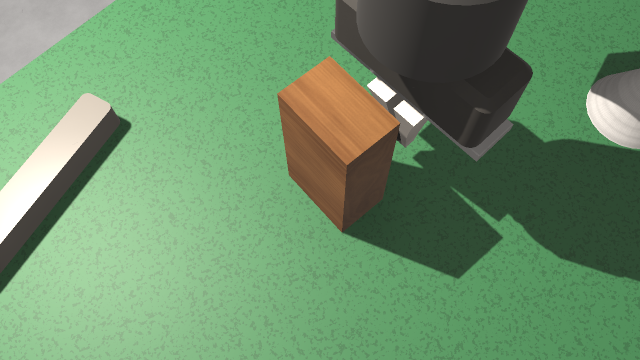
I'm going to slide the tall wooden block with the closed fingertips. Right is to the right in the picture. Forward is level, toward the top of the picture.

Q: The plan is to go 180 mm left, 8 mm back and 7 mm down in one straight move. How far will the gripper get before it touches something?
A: About 10 mm
